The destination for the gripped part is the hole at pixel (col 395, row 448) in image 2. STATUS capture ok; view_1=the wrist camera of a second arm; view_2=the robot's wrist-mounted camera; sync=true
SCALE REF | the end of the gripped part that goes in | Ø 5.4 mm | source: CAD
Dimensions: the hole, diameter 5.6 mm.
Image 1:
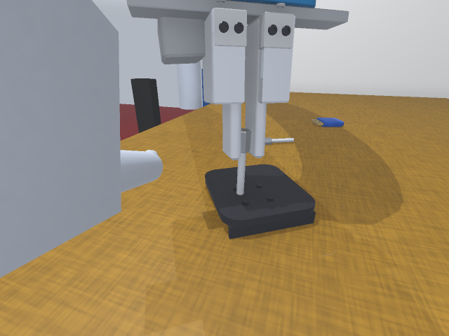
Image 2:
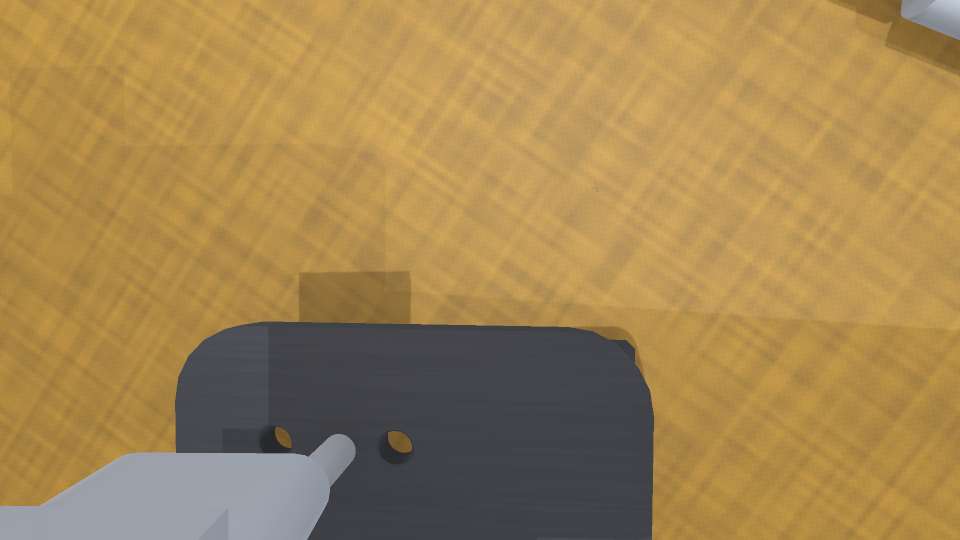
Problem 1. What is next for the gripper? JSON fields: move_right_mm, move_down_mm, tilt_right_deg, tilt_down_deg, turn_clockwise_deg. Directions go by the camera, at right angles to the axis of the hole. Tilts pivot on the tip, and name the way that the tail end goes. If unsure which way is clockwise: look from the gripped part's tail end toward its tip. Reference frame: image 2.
{"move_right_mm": 8.7, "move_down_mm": 0.0, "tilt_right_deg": 0, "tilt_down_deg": -1, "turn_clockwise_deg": 0}
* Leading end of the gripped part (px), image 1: (240, 193)
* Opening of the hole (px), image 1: (236, 189)
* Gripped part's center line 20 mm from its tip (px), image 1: (241, 169)
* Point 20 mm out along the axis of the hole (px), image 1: (237, 166)
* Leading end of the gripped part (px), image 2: (339, 450)
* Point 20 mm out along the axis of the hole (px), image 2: (355, 503)
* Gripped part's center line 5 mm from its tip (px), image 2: (328, 462)
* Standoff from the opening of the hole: 2 mm
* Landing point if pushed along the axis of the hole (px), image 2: (343, 446)
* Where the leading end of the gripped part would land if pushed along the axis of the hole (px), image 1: (240, 195)
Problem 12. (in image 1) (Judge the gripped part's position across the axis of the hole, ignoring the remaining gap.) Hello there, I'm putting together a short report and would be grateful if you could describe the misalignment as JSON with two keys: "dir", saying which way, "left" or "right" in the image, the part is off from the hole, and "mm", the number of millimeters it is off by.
{"dir": "right", "mm": 3}
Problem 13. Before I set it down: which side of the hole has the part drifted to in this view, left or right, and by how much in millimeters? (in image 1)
Right, 3 millimeters
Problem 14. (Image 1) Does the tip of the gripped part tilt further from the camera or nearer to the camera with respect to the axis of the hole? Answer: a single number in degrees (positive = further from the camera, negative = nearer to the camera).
-0.2
